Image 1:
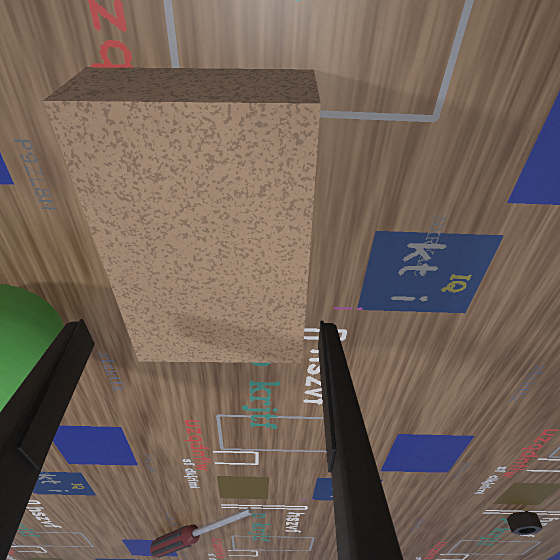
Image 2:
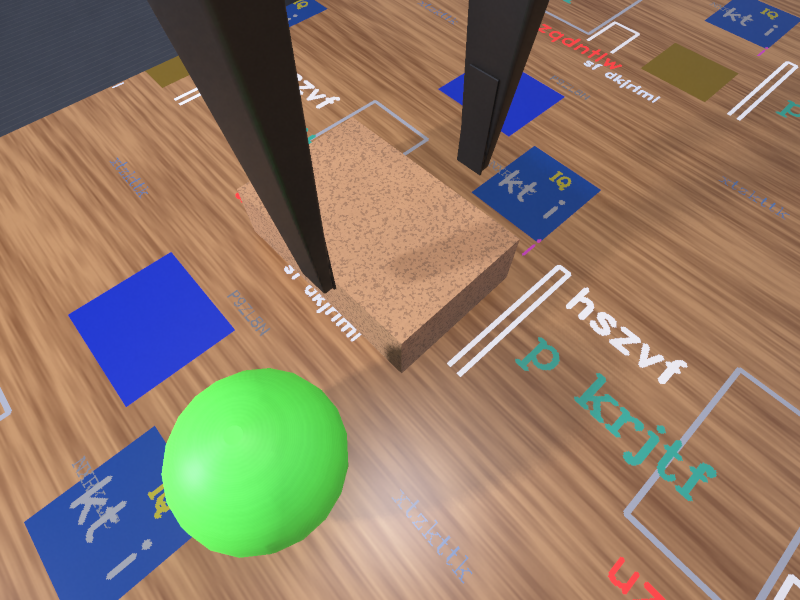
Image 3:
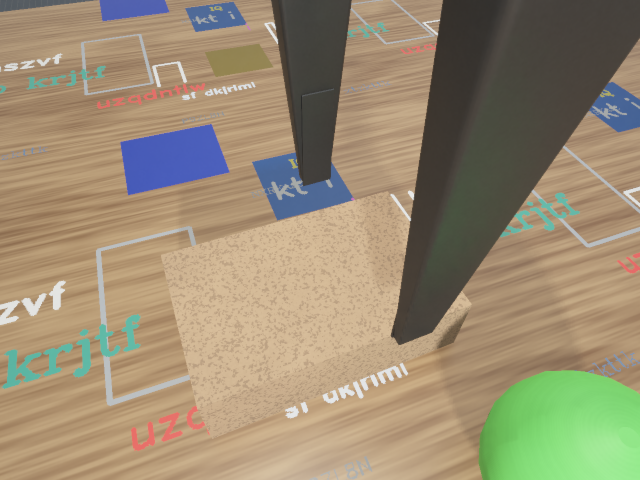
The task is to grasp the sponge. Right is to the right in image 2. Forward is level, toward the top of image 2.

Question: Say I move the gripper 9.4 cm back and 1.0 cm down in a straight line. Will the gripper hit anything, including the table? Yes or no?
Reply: Yes
